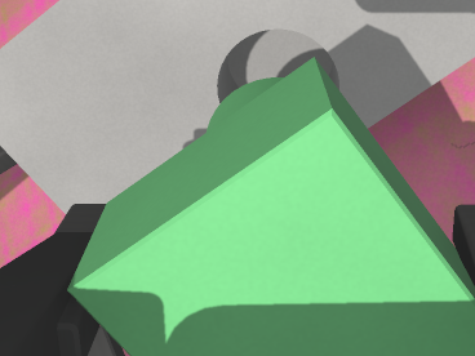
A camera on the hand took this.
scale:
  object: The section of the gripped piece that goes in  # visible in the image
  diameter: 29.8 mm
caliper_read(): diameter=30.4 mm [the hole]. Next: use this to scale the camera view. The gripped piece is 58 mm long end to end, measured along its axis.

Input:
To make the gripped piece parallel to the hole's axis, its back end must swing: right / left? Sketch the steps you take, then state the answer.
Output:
Tip at [276, 142]
50 mm back along its center line: [288, 280]
If it were straight, that would be at [269, 289]
The difference has a component of 19.0 px right
At about 7.26 px/mm, that's 19.0 / 7.26 = 2.6 mm
Its back end leans asin(2.6 / 50) = 3° that way, so its tip points left
Answer: left
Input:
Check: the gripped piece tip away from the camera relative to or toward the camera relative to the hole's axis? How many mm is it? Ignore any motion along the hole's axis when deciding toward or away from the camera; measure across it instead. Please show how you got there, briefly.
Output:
Tip at [276, 142], hole at [278, 88]
Gap along the axis ≈ 26.8 mm
Pushed straight in, it lands at [278, 98]
Its miss has a component of 10.0 px away from the camera
Scale that way ≈ 3.8 px/mm
Offset = 10.0 / 3.8 = 2.6 mm
Answer: 2.6 mm away
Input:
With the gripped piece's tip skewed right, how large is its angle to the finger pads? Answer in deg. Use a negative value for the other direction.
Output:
-3
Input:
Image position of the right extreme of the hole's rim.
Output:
[339, 91]
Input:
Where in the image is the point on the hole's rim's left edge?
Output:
[217, 85]
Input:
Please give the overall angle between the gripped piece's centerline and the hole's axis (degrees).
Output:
3
